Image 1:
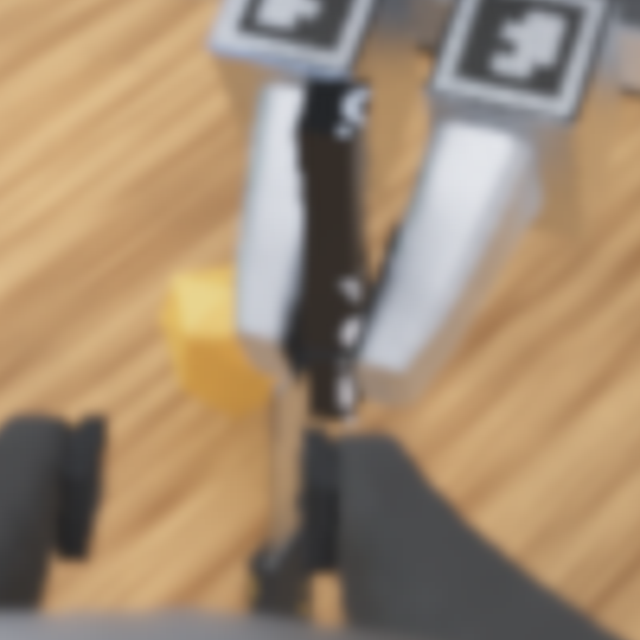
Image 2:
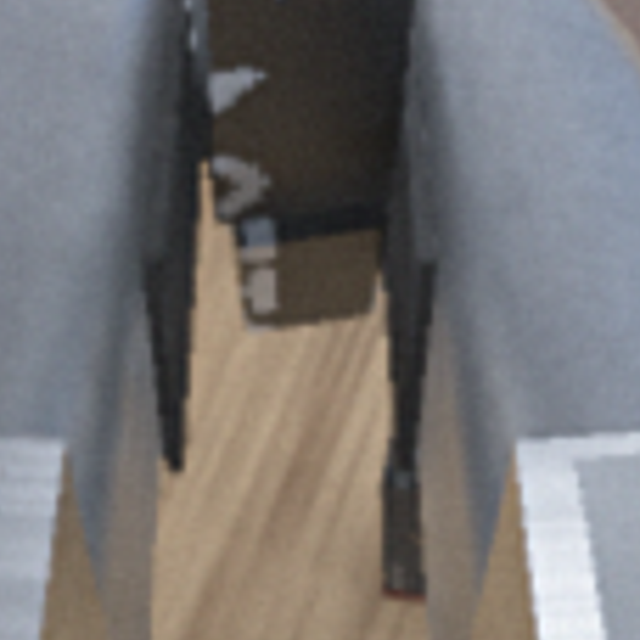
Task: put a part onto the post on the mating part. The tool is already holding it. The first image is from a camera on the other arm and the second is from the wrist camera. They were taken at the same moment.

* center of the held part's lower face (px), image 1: [339, 387]
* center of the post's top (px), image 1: [289, 374]
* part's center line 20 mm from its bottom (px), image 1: [335, 258]
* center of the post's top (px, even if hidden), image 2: [443, 251]
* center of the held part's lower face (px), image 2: [289, 210]
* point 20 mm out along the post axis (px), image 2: [462, 22]
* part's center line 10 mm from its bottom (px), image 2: [289, 106]
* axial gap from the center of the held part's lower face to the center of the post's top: 2.0 mm
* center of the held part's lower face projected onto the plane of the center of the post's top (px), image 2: [292, 227]
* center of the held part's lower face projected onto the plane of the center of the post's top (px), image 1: [338, 399]
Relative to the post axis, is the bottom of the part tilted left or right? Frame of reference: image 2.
left
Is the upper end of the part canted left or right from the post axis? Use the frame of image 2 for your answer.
right
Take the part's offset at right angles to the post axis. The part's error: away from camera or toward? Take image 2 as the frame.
Away from the camera.
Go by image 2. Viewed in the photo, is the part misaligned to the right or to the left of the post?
Left
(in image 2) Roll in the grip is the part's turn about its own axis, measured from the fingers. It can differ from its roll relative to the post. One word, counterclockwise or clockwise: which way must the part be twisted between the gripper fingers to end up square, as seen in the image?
clockwise
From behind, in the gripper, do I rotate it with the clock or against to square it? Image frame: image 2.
with
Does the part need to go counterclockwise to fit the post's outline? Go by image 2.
No
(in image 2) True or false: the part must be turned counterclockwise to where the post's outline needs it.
False
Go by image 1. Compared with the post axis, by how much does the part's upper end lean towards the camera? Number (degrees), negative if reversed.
-1
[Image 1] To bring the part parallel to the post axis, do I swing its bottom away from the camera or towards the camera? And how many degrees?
1° away
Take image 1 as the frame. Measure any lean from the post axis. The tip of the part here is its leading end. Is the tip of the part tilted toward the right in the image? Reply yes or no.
yes
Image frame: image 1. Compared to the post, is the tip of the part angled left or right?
Right.
